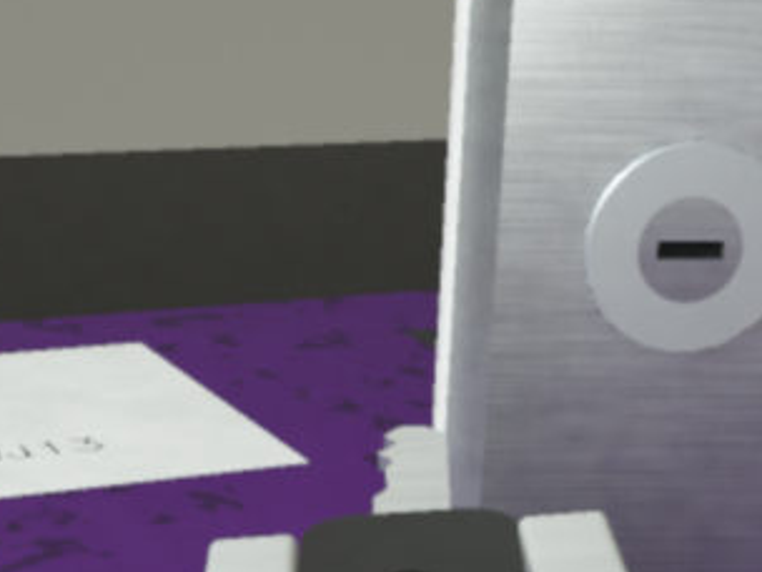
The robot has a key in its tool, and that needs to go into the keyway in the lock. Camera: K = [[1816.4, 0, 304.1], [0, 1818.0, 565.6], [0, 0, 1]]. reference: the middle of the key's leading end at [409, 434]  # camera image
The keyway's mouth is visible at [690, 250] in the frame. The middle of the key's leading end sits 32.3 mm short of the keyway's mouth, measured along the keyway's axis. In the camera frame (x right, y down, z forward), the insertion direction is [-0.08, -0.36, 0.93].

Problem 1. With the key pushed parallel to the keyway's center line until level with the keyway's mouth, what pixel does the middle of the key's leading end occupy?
[378, 366]
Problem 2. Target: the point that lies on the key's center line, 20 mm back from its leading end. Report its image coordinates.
[410, 491]
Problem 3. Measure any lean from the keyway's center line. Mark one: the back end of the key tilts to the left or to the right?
left
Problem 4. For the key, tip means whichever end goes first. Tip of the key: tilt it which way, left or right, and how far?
8° to the left
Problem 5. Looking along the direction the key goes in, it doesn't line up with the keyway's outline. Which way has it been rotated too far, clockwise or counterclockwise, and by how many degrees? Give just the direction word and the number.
counterclockwise 7
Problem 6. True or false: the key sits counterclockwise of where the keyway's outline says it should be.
True.
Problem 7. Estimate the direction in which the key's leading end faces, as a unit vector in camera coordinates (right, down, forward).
[0.05, -0.39, 0.92]
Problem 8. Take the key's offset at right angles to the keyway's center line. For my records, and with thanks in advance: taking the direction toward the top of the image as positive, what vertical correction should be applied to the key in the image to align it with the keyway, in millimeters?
+16 mm
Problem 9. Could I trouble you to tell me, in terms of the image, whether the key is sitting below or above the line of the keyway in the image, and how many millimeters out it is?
Below, 16 mm
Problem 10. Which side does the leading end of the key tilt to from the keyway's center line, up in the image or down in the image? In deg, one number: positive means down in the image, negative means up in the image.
-2
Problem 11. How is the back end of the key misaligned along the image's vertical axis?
Tilted down
